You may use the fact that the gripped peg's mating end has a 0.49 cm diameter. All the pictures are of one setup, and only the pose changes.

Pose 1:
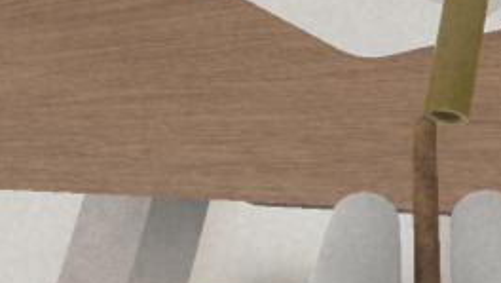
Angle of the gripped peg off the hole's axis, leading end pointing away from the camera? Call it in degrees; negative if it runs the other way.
13.2
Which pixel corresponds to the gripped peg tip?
(424, 120)
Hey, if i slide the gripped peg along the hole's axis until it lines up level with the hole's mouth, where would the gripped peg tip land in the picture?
(425, 115)

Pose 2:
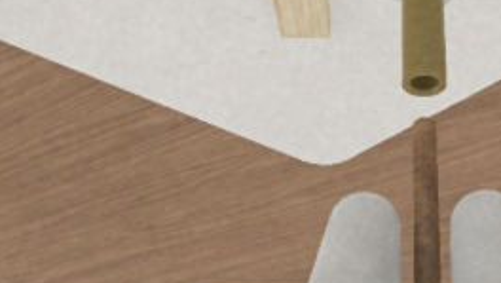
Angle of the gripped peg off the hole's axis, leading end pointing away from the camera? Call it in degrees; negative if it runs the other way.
0.0
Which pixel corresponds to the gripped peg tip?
(424, 120)
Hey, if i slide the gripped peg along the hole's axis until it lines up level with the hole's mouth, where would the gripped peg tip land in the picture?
(423, 84)

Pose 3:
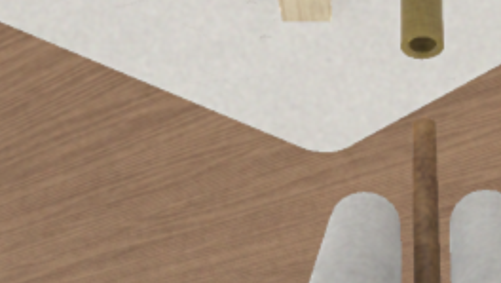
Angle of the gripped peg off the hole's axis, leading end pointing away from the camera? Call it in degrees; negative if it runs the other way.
0.1
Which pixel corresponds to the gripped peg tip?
(423, 120)
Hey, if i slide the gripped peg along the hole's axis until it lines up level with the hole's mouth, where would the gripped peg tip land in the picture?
(422, 45)

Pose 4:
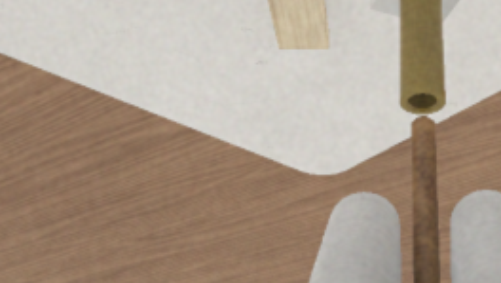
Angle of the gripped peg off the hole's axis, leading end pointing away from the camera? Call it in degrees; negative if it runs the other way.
-1.2
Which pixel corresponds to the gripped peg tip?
(423, 119)
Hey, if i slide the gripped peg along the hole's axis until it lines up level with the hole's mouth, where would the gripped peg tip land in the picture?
(422, 103)
